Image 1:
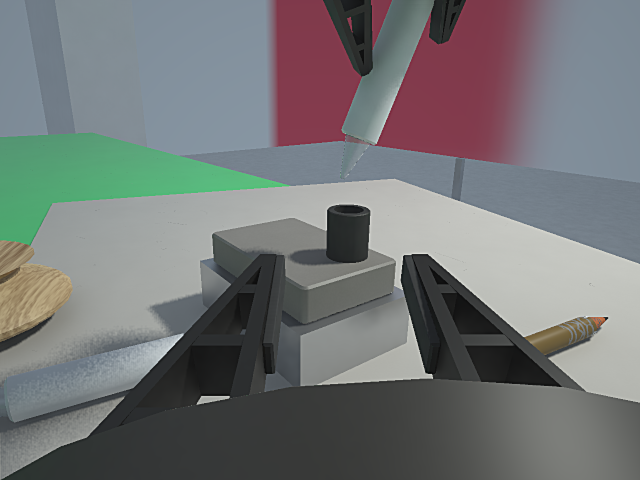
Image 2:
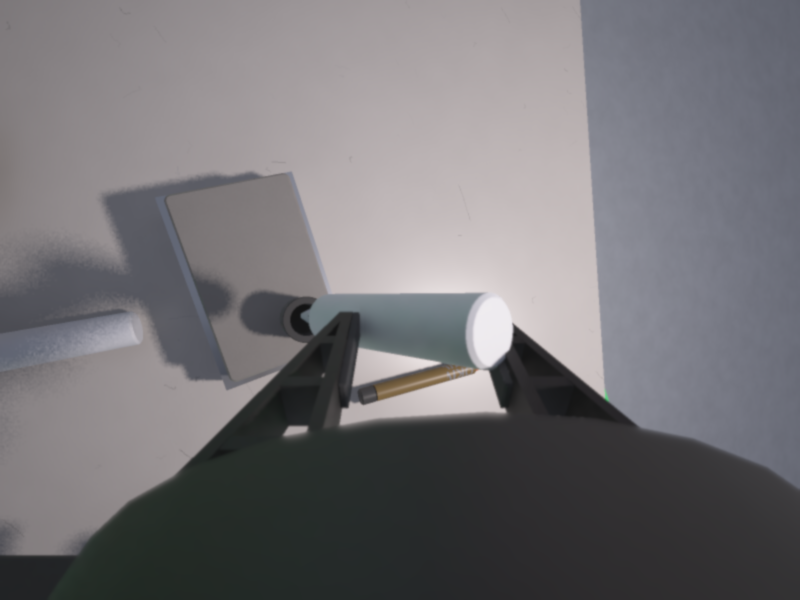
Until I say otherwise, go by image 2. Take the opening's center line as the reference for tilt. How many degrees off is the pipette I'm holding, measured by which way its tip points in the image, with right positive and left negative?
-21°

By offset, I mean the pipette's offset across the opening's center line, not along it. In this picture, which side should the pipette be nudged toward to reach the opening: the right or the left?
It should be nudged toward the right.

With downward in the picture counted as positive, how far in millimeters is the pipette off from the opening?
-2.1 mm
